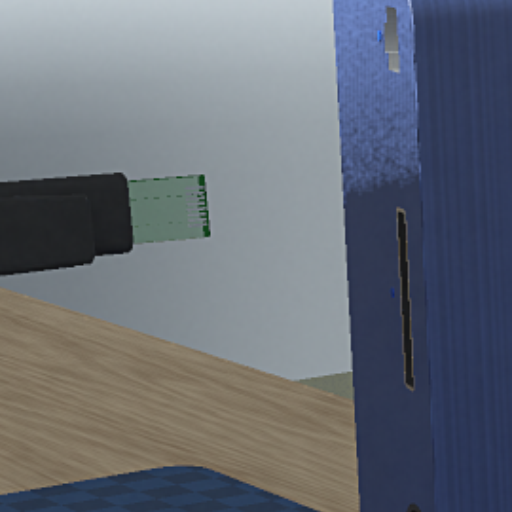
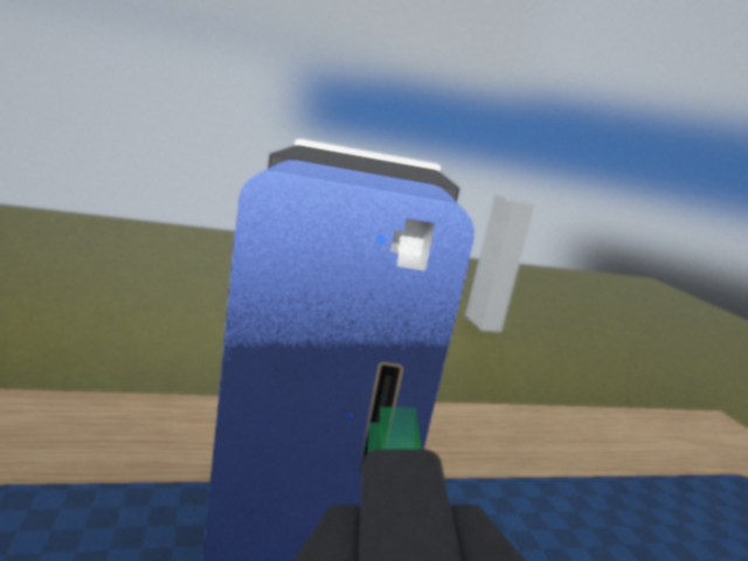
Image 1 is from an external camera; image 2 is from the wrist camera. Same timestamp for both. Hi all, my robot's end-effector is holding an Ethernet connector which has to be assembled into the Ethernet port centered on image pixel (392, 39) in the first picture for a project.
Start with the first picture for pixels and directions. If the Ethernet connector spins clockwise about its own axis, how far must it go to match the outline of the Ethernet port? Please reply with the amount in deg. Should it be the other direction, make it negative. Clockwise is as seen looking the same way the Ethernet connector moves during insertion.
10.0
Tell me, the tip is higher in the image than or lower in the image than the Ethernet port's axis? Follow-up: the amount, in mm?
lower, 28.5 mm
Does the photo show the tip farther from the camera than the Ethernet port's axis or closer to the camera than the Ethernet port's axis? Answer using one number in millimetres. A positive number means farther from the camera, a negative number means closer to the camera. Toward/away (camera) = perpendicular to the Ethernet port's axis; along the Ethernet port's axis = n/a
4.2
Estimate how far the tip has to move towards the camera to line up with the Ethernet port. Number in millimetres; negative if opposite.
4.2
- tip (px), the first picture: (204, 206)
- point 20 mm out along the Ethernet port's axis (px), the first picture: (289, 46)
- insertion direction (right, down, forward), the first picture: [0.94, -0.10, 0.32]
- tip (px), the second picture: (397, 433)
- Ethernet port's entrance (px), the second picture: (415, 244)
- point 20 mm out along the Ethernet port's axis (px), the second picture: (423, 266)
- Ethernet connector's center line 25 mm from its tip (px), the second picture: (404, 530)
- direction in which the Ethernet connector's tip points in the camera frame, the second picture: [0.00, -0.29, 0.96]
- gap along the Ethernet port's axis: 38.0 mm
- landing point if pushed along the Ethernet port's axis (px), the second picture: (391, 350)
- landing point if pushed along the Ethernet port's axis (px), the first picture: (399, 189)
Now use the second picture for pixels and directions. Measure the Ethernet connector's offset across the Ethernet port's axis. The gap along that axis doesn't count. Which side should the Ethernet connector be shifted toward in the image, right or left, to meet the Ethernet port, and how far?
Right, 10.4 mm
